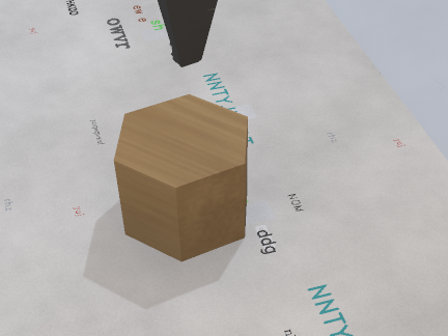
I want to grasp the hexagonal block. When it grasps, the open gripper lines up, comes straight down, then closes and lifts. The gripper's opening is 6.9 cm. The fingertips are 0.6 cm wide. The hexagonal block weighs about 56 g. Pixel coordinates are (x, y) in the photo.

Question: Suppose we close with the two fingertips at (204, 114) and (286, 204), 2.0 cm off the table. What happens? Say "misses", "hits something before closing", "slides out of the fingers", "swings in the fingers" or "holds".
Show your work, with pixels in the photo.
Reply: Way in: clear.
The fingers overlap it by 2.2 cm from their tips.
They meet a corner or a slope.
That's too steep for friction to hold.
Answer: slides out of the fingers
